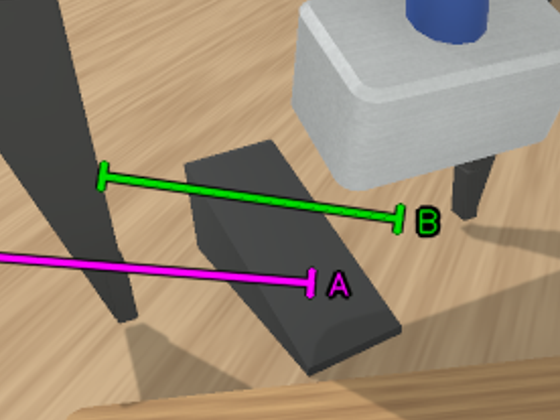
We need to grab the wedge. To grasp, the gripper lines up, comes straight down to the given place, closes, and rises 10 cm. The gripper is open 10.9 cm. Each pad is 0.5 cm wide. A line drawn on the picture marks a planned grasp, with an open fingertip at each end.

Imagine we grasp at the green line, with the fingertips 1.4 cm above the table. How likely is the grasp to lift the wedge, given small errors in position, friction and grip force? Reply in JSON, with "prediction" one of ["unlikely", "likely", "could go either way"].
{"prediction": "unlikely"}
